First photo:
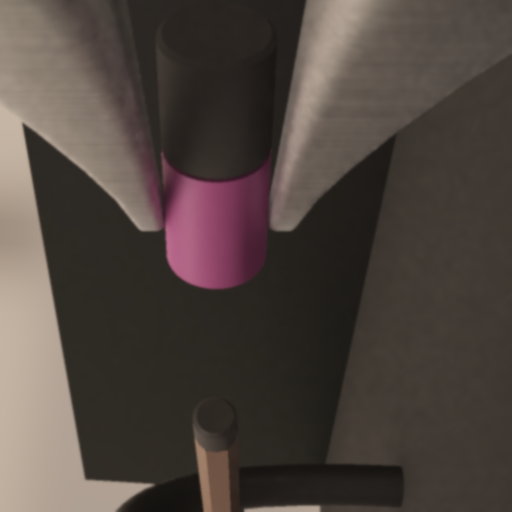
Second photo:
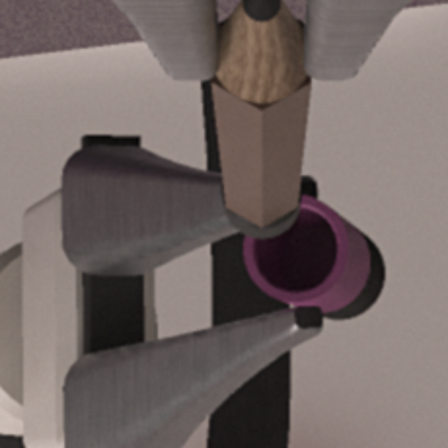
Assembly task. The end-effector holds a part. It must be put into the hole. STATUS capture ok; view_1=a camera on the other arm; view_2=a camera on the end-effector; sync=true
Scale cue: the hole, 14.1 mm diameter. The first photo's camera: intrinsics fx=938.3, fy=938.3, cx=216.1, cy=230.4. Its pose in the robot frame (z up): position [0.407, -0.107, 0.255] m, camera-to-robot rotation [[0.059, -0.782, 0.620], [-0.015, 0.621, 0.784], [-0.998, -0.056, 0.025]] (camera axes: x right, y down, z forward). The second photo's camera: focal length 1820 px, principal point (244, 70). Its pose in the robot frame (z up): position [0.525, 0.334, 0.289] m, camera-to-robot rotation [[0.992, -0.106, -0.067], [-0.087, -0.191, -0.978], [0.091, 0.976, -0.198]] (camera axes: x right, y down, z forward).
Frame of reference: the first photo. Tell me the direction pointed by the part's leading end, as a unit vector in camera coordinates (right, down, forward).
[-0.03, -0.56, -0.83]
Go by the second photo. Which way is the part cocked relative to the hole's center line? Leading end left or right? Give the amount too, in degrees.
Left, 12 deg
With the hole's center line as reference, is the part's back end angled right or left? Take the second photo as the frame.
Right
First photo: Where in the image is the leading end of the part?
(214, 415)
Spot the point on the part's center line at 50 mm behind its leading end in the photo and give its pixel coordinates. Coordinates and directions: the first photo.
(220, 486)
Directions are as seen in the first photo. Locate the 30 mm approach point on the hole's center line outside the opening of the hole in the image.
(216, 354)
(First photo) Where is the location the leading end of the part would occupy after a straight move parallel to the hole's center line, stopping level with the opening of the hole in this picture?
(214, 225)
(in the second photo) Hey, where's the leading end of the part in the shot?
(261, 200)
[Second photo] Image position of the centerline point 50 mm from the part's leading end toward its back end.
(261, 123)
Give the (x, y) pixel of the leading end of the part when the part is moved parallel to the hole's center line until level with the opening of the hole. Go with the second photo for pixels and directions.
(335, 248)
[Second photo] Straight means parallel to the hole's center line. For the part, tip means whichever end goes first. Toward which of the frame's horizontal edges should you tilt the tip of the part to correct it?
Toward the top edge
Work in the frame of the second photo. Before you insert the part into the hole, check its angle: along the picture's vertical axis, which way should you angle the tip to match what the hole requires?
Up
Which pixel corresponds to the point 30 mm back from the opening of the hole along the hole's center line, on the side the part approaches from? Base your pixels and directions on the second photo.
(260, 227)
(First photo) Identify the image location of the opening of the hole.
(216, 251)
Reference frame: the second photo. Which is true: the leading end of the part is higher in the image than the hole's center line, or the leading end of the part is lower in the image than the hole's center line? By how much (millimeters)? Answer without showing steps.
Lower, 0.2 mm
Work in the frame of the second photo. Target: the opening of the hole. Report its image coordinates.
(295, 248)
